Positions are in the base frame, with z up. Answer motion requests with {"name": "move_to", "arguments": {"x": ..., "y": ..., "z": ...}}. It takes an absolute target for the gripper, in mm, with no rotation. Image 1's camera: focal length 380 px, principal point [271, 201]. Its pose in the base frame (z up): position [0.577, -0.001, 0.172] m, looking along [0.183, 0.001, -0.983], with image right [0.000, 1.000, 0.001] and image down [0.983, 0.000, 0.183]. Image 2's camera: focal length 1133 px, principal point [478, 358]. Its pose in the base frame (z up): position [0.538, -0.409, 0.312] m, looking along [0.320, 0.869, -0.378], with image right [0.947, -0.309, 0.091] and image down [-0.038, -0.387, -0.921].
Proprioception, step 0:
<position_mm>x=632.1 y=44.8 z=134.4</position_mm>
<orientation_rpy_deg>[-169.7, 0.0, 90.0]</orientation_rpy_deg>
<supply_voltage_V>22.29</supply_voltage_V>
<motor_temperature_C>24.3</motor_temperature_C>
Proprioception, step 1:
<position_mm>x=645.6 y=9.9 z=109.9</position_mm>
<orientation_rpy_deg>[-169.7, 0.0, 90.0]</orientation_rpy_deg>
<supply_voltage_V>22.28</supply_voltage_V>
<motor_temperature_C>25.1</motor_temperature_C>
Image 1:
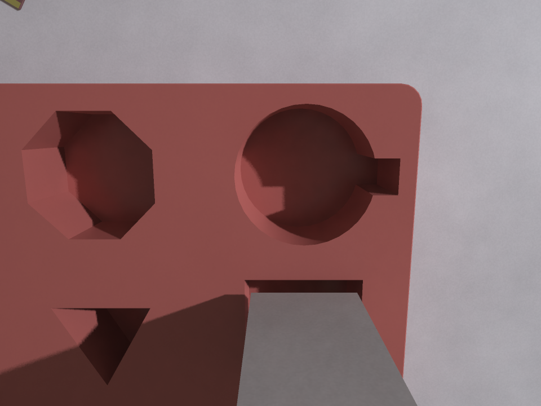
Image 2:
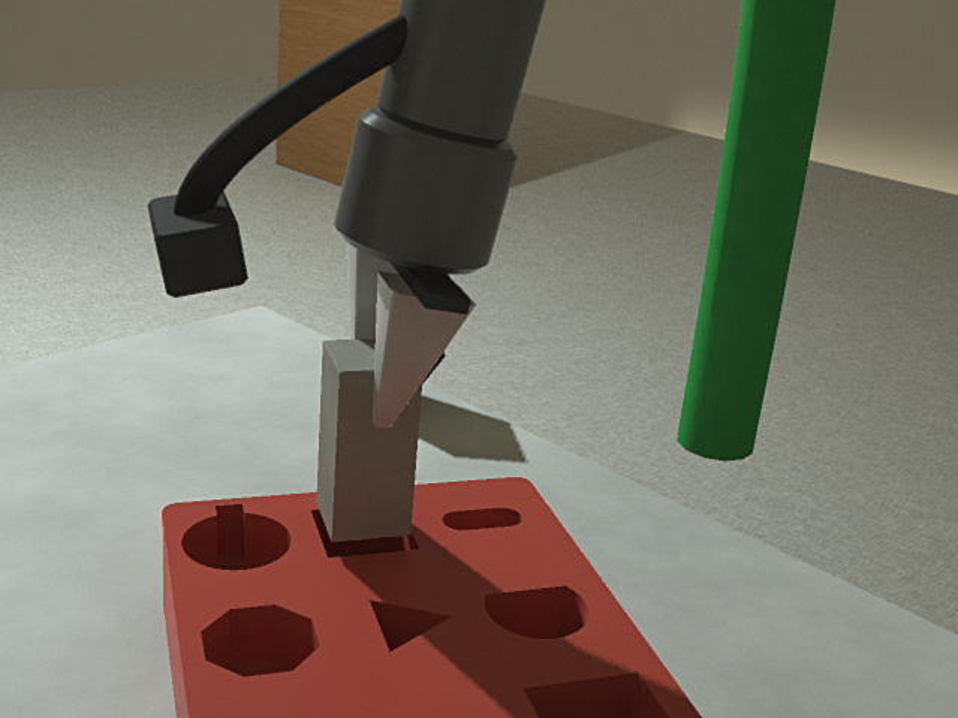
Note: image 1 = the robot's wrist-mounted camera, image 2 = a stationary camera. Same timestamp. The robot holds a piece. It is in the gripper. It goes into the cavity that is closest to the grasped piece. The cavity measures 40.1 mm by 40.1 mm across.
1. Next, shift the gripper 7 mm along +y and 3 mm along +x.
{"name": "move_to", "arguments": {"x": 648.6, "y": 16.9, "z": 109.9}}
